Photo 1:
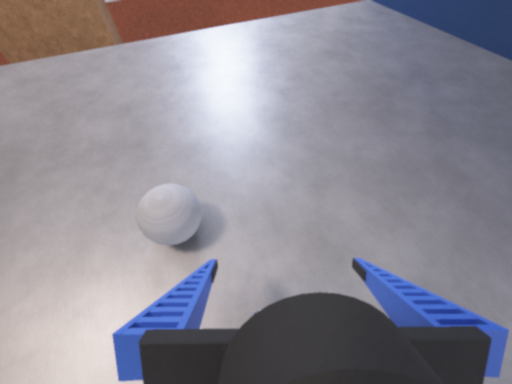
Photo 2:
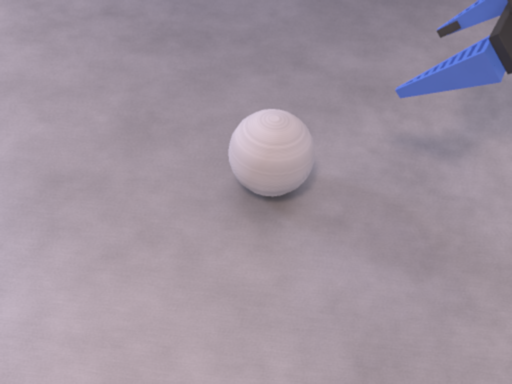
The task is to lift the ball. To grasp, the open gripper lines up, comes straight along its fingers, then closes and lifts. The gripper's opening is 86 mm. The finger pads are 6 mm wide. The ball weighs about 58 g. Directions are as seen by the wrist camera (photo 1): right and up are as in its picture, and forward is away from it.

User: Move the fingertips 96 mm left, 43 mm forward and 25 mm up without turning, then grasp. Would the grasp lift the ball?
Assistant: No

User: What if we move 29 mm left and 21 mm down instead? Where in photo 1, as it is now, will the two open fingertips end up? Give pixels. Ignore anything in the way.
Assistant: (173, 296) and (307, 294)

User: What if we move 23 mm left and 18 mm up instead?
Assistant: (182, 236) and (316, 235)

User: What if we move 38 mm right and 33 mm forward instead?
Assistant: (273, 250) and (382, 249)
